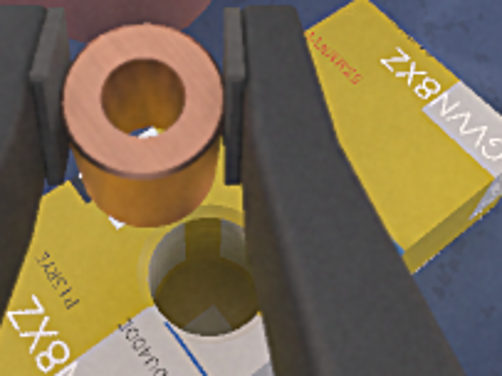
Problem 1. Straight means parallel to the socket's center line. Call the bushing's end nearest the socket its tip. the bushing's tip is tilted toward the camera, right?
no
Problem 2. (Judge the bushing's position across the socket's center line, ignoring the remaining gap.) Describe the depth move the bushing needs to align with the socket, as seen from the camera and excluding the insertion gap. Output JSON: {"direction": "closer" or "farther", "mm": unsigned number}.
{"direction": "closer", "mm": 7.9}
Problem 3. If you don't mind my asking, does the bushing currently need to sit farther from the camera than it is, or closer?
closer
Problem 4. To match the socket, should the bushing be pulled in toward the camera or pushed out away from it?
Pulled in
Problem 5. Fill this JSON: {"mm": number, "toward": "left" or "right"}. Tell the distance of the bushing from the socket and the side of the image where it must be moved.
{"mm": 8.5, "toward": "right"}
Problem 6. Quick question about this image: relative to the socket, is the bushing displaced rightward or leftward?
It's displaced leftward.
